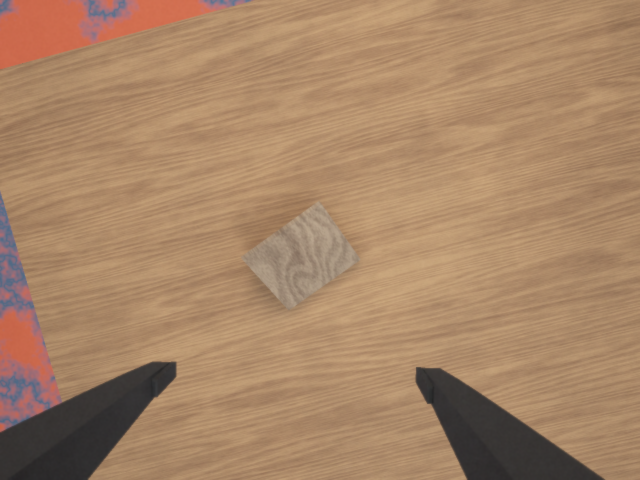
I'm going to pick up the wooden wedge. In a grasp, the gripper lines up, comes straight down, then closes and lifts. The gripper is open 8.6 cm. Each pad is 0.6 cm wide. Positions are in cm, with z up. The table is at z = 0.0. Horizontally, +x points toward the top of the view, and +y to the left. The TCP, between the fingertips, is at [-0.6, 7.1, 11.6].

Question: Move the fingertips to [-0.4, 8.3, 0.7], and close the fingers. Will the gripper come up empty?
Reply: Yes.

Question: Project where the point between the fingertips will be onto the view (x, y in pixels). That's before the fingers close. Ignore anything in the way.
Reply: [289, 302]

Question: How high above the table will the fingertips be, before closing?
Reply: 0.7 cm
